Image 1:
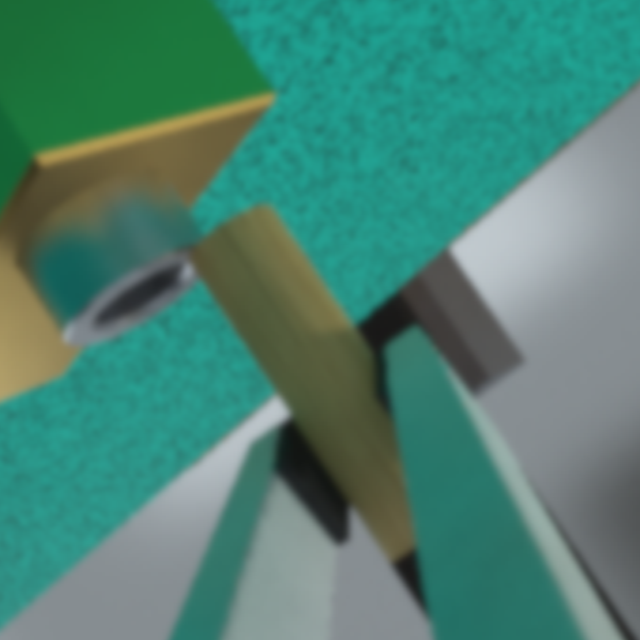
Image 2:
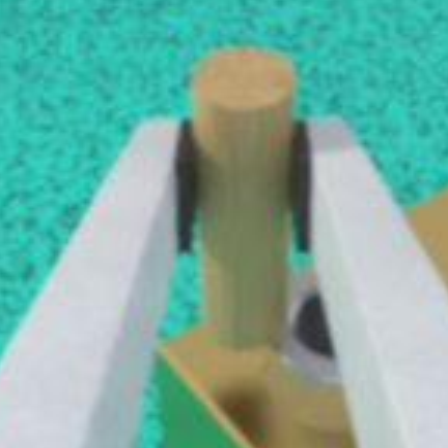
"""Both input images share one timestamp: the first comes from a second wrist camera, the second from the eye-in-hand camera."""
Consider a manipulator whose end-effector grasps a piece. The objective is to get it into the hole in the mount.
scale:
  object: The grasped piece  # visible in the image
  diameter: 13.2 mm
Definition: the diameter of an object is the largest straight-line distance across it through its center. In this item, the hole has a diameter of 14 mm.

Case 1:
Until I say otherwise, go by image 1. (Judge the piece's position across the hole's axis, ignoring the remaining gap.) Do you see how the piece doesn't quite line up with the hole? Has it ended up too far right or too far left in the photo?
It's ended up too far right.
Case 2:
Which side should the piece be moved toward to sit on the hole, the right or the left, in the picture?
left
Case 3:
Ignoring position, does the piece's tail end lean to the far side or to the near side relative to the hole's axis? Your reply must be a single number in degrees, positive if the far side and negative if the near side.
0
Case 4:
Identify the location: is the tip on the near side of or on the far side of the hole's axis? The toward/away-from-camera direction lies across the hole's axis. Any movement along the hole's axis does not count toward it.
near side
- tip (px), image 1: (230, 234)
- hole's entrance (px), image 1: (142, 298)
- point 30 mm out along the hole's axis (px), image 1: (267, 486)
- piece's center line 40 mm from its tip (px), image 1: (401, 489)
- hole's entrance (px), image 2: (340, 320)
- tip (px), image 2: (244, 317)
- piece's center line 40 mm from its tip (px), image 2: (243, 118)
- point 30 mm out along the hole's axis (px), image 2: (350, 177)
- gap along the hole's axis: 0.2 mm
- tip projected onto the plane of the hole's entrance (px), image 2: (244, 318)
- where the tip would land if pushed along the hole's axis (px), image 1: (230, 233)
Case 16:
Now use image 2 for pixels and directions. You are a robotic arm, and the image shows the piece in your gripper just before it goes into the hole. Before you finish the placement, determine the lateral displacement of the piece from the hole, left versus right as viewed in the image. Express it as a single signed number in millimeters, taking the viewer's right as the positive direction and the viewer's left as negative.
-14.6 mm
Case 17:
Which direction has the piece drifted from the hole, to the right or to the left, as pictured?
It has drifted to the left.
